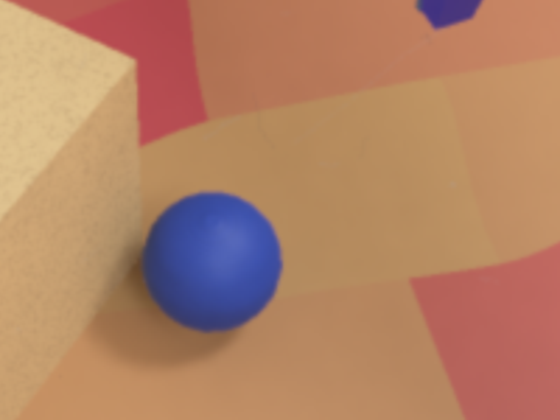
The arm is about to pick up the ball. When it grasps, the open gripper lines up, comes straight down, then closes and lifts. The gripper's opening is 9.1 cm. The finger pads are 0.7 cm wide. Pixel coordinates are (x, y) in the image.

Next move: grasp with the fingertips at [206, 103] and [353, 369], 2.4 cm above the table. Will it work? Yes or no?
No
